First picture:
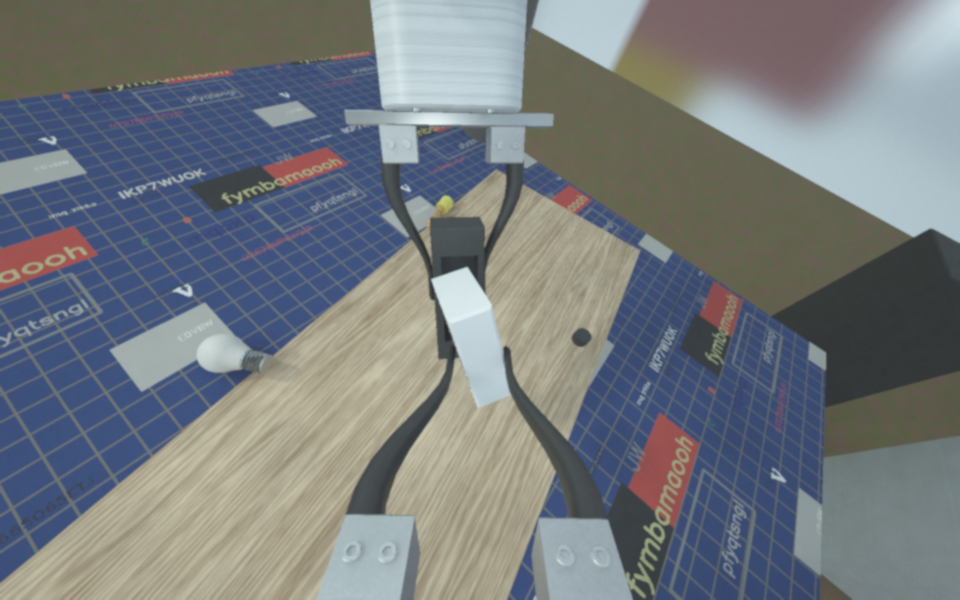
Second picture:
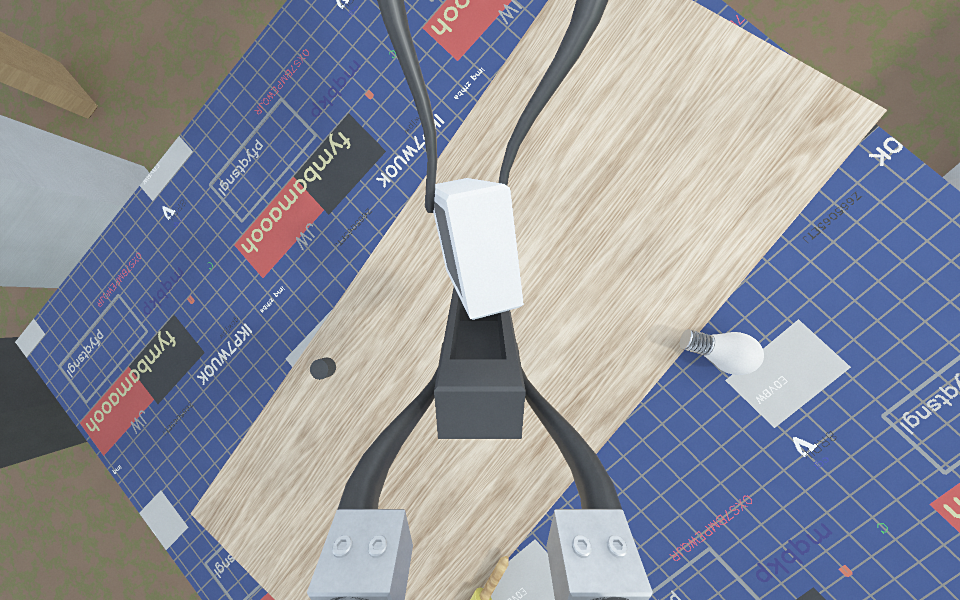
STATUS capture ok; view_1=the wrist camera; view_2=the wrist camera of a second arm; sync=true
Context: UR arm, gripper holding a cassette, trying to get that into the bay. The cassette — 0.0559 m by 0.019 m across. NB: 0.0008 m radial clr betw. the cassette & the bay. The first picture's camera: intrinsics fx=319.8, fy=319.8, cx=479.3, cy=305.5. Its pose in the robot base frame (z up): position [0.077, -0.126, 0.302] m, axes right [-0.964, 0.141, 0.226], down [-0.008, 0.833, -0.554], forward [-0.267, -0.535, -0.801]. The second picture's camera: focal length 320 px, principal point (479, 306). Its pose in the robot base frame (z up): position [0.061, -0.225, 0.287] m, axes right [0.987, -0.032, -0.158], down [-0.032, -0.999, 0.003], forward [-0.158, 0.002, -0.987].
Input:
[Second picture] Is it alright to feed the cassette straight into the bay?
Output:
Not yet. Swing the cassette's back end 9 degrees to the right, pivoting on its leading end. Roll it 14 degrees clockwise, as seen from its back end. Then push it straight in.
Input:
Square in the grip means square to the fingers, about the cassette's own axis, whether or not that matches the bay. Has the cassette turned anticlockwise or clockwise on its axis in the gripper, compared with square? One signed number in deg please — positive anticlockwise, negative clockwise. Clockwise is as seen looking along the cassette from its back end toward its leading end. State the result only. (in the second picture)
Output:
14
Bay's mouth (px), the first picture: (460, 301)
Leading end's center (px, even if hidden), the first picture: (462, 315)
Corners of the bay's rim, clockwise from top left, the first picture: (440, 256), (478, 255), (476, 339), (444, 341)
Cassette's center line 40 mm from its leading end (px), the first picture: (484, 362)
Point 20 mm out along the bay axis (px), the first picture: (463, 319)
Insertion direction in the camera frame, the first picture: [-0.13, -0.50, 0.86]
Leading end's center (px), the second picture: (478, 287)
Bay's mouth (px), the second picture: (478, 320)
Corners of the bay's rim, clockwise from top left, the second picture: (458, 293), (498, 293), (506, 359), (449, 359)
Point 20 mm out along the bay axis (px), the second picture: (478, 278)
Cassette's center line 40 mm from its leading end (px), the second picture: (460, 187)
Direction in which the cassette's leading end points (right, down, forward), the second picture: [0.16, 0.89, 0.43]
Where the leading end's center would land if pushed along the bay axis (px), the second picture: (478, 320)
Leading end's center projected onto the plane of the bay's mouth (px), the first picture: (460, 301)
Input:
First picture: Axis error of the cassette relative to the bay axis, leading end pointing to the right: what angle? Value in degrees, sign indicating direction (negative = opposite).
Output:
-9
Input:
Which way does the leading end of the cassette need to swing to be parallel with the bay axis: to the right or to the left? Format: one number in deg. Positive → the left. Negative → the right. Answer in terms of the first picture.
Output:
-9
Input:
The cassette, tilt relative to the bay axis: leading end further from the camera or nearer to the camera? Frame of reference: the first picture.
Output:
Nearer
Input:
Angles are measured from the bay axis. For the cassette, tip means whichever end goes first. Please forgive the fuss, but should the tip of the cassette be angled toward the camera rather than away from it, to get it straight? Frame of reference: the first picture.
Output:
No
